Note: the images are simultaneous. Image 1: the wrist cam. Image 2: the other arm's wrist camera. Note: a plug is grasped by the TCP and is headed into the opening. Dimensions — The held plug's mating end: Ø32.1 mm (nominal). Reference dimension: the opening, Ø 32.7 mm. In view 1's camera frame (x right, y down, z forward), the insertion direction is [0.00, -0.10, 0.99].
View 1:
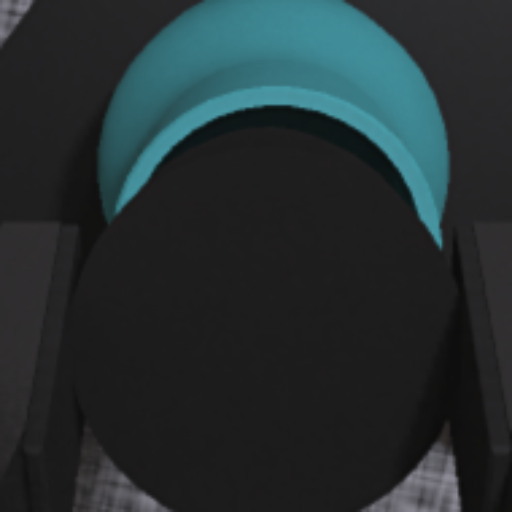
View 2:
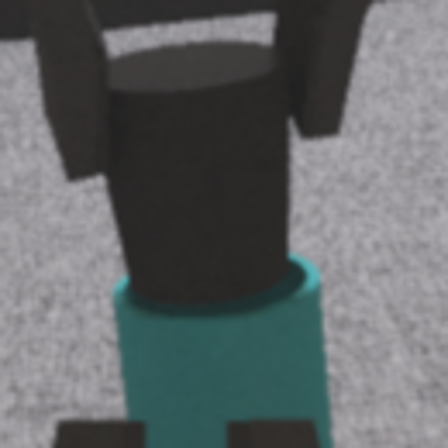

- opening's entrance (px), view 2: (215, 282)
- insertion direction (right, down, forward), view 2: [0.10, 0.93, 0.34]
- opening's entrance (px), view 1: (275, 251)
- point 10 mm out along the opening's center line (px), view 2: (209, 228)
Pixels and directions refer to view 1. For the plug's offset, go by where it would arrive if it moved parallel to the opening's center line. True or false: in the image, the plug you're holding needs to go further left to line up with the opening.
False
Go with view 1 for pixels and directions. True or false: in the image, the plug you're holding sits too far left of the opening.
True
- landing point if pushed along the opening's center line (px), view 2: (209, 283)
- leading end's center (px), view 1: (266, 254)
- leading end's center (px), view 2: (208, 275)
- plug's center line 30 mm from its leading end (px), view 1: (266, 321)
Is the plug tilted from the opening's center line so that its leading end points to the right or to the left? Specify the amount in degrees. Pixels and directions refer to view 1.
0°
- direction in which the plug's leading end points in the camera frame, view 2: [0.10, 0.93, 0.34]
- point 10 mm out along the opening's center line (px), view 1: (276, 271)
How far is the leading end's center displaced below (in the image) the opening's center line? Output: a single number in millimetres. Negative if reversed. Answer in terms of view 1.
0
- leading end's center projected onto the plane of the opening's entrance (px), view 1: (266, 251)
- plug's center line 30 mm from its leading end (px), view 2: (191, 108)
